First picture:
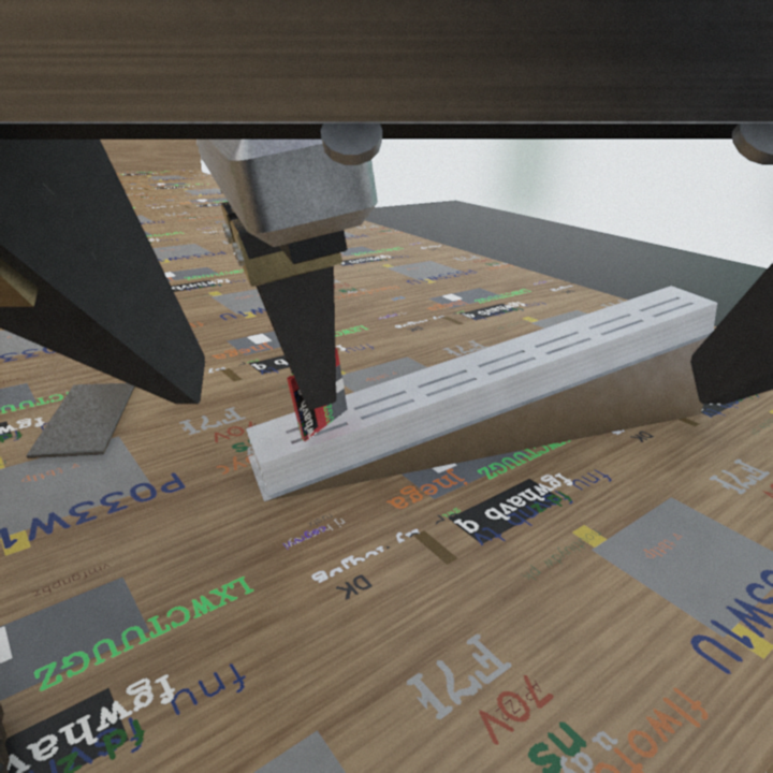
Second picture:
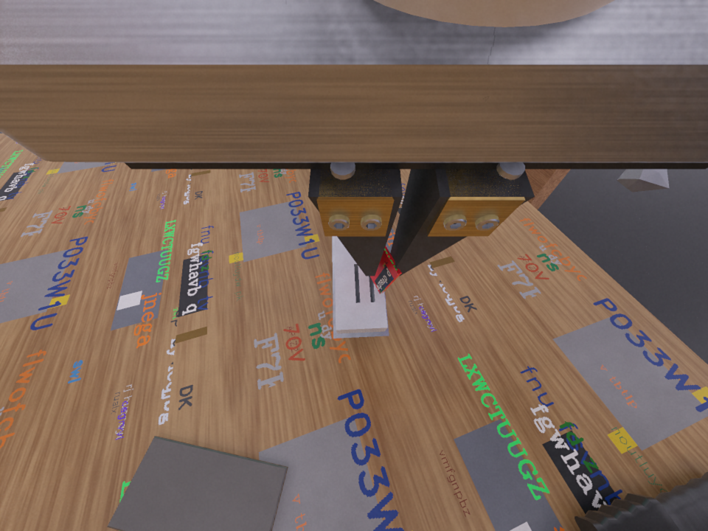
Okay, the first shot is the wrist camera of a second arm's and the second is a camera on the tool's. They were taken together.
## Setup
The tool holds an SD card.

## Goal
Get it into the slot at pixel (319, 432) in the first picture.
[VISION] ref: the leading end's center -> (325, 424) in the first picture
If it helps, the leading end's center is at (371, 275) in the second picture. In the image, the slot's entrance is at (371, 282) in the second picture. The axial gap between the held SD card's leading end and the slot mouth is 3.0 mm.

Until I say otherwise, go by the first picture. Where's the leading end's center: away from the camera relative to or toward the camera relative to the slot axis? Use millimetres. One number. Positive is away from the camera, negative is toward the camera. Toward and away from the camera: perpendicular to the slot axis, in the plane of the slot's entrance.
0.4
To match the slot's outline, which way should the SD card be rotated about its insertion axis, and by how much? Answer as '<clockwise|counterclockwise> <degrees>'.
clockwise 24
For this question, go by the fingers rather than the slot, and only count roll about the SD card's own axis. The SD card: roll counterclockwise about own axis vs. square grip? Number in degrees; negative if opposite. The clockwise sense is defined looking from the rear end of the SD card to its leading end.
27
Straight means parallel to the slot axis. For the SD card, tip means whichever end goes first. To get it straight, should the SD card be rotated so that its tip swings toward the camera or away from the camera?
Toward the camera
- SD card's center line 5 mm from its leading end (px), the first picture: (323, 415)
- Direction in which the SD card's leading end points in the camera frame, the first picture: [0.09, 0.78, 0.62]
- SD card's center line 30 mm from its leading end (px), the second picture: (386, 253)
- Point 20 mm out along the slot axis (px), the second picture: (373, 269)
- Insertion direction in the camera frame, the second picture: [0.00, 0.39, 0.92]
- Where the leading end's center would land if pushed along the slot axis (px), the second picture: (371, 277)
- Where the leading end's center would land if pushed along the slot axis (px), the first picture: (326, 430)
